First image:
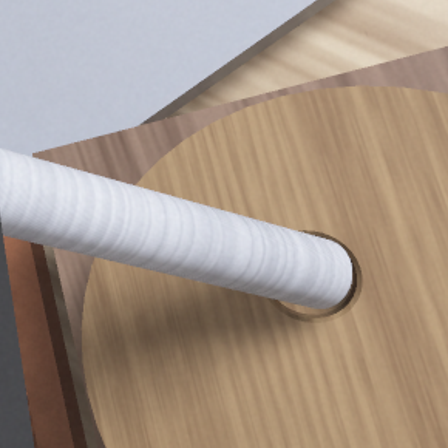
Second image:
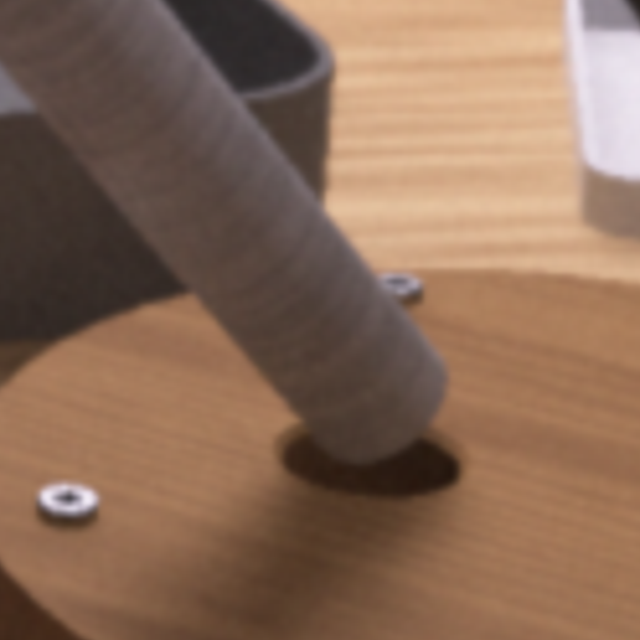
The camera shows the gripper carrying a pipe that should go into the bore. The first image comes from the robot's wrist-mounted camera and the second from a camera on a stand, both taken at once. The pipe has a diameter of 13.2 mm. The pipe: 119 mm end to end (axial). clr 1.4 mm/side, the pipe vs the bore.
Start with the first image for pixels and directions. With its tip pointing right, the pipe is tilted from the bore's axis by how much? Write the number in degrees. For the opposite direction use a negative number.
39
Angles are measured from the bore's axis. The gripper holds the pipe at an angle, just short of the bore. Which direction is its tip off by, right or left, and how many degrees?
Right, 39 degrees
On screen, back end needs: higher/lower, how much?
Lower, 11°
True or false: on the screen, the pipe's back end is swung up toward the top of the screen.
True
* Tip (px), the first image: (319, 273)
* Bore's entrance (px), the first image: (309, 276)
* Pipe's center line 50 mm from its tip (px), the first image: (103, 218)
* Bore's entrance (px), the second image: (371, 454)
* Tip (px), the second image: (381, 401)
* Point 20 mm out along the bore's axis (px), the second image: (388, 241)
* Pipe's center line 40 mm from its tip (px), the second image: (145, 112)
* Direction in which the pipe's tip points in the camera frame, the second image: [0.52, 0.66, 0.55]
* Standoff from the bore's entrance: 4 mm
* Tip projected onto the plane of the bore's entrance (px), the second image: (377, 447)
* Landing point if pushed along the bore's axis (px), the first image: (318, 273)
